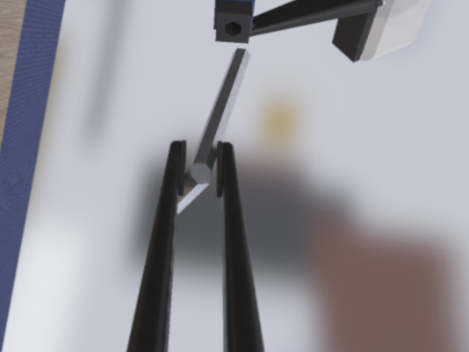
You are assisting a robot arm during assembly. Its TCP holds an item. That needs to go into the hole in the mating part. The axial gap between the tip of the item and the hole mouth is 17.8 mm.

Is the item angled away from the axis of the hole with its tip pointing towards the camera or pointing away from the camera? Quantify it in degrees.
1° away

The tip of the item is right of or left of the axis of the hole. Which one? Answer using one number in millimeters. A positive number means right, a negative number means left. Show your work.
Tip at (242, 53), hole at (233, 29)
Gap along the axis ≈ 17.8 mm
Pushed straight in, it lands at (242, 28)
Its miss has a component of 9.2 px right
Scale that way ≈ 2.15 px/mm
Offset = 9.2 / 2.15 = 4.3 mm
Answer: +4.3

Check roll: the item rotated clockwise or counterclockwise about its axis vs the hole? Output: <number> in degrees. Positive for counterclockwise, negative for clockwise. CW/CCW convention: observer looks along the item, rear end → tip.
-23

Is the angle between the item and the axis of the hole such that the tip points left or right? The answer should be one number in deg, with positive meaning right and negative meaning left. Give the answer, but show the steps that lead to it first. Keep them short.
Tip at (242, 53)
50 mm back along its center line: (210, 142)
If it were straight, that would be at (241, 148)
The difference has a component of 31.1 px left
At about 2.88 px/mm, that's 31.1 / 2.88 = 10.8 mm
Its rear end leans asin(10.8 / 50) = 12° that way, so its tip points right
Answer: +12

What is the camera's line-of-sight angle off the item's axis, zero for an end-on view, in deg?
41

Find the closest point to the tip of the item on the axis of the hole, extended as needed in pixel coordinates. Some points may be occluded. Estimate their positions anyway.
(232, 53)
